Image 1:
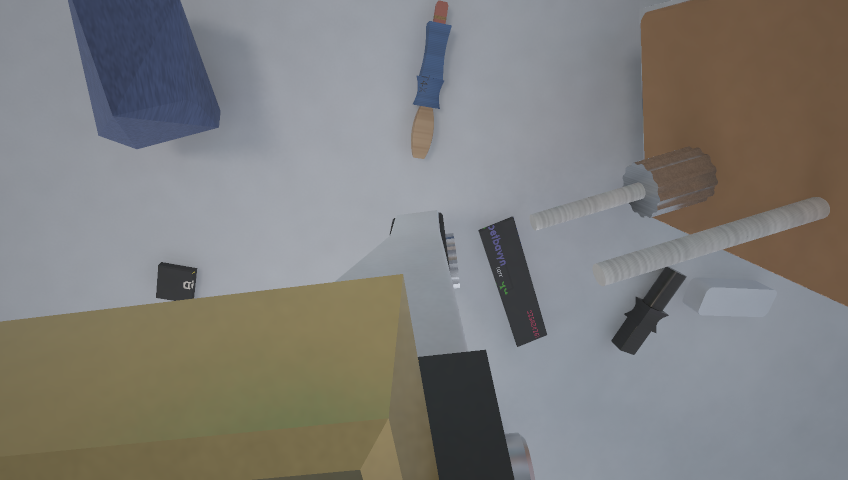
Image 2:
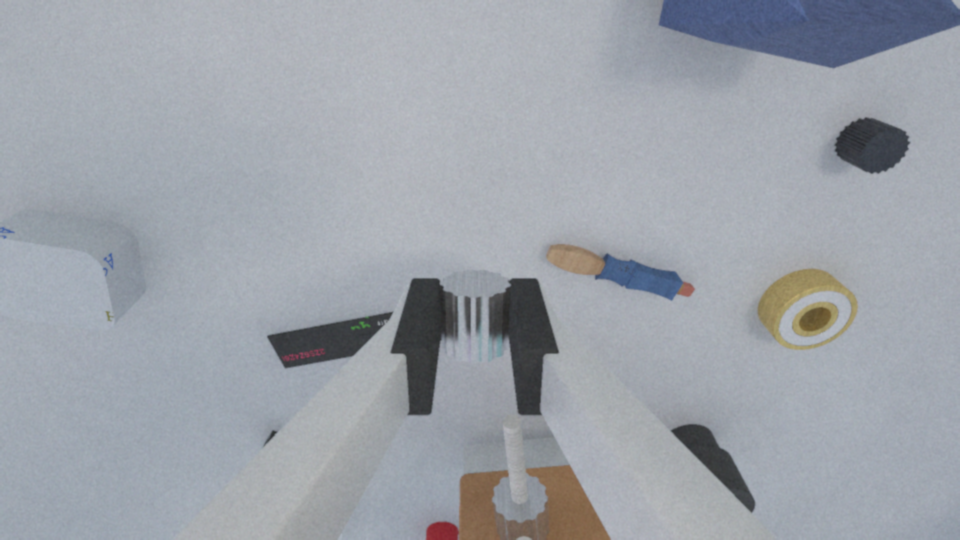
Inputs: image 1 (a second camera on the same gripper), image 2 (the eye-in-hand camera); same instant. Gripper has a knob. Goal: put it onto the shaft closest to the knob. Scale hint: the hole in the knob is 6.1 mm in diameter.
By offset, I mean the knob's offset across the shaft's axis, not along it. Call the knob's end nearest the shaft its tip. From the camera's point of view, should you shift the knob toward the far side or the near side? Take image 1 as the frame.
The near side
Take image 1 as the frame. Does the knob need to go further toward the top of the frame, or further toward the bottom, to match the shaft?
Further toward the top
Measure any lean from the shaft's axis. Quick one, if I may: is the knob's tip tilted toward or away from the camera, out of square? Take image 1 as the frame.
Toward
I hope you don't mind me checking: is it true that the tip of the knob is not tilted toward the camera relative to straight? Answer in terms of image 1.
No
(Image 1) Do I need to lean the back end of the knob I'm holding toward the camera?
Yes.
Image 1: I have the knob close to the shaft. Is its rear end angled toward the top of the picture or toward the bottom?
Top
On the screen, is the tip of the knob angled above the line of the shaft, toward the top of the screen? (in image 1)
No
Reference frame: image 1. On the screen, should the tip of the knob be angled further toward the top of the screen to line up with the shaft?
Yes
